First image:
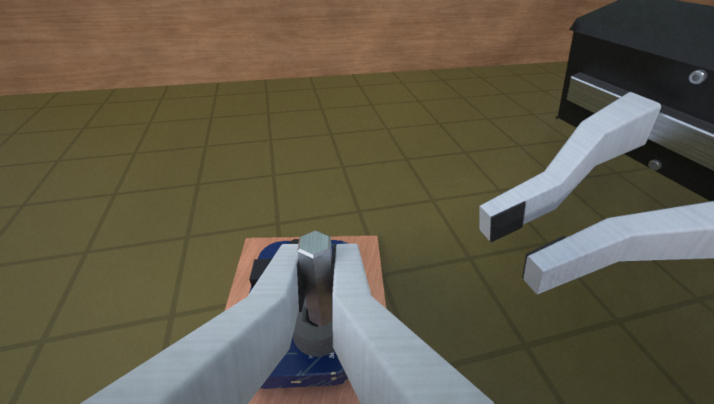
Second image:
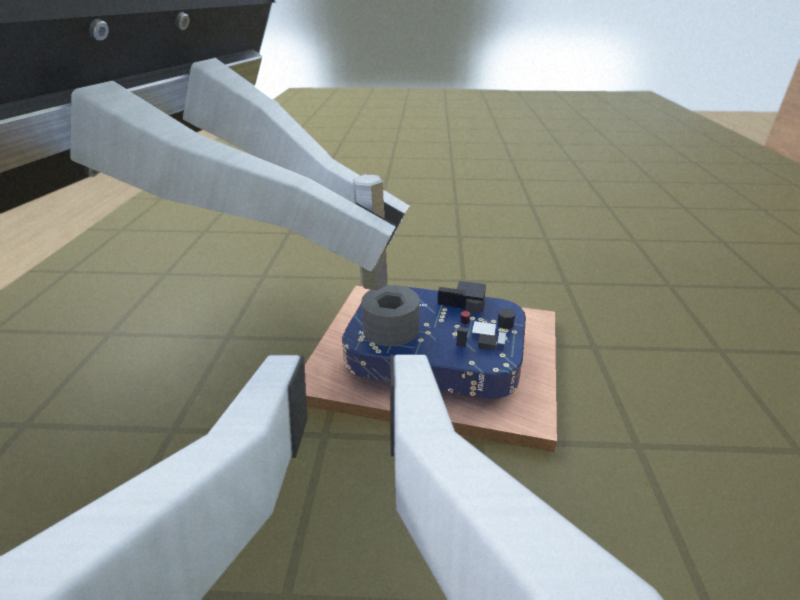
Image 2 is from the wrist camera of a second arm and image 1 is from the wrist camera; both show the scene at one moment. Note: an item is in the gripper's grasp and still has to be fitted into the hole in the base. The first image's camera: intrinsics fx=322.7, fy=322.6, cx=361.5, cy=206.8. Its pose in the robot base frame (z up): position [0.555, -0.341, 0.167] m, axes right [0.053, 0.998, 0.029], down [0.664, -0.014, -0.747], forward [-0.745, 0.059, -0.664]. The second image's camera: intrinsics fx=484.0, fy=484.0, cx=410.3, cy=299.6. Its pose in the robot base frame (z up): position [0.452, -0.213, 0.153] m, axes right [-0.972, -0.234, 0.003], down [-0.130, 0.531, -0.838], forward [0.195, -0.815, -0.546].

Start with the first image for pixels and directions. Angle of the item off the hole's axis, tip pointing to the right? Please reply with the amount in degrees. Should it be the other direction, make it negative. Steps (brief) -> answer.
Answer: Tip at (322, 314)
30 mm back along its center line: (316, 259)
If it were straight, that would be at (317, 257)
The difference has a component of 1.0 px to the left
At about 3.65 px/mm, that's 1.0 / 3.65 = 0.3 mm
Its upper end leans asin(0.3 / 30) = 1° that way, so its tip points to the right
Final answer: 1
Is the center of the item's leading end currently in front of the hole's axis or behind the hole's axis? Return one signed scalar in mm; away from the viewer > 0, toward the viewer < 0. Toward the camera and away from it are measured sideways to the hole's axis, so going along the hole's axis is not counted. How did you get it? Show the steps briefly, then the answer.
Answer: The first image: tip at (322, 314), hole at (317, 312)
The second image: tip at (374, 284), hole at (390, 300)
Let g be the gap along the axis, d the offset away from the first image's camera, and s the offset to the right in the first image
s ≈ 1.8 mm
In the first image it looks -0.8 mm out along the axis: 0.51 g + 0.86 d - 0.01 s = -0.8
In the second image it looks 5.5 mm out along the axis: 0.84 g - 0.08 d - 0.54 s = 5.5
Solving: g = 7.2 mm, d = -5.2 mm
Final answer: -5.2
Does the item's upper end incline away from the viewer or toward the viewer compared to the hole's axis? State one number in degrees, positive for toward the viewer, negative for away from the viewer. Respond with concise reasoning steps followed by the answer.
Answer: Tip at (322, 314)
30 mm back along its center line: (316, 259)
If it were straight, that would be at (317, 257)
The difference has a component of 1.6 px toward the viewer
At about 2.8 px/mm, that's 1.6 / 2.8 = 0.6 mm
Its upper end leans asin(0.6 / 30) = 1° that way, so its tip points away from the viewer
Final answer: 1
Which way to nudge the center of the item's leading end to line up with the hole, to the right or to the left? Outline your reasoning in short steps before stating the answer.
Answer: Tip at (322, 314), hole at (317, 312)
Gap along the axis ≈ 7.3 mm
Pushed straight in, it lands at (323, 325)
Its miss has a component of 5.0 px to the right
Scale that way ≈ 2.81 px/mm
Offset = 5.0 / 2.81 = 1.8 mm
Final answer: left
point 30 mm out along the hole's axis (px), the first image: (311, 260)
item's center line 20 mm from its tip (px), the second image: (370, 230)
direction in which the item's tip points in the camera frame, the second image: [0.01, 0.84, 0.54]
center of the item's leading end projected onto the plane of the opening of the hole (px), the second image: (375, 302)
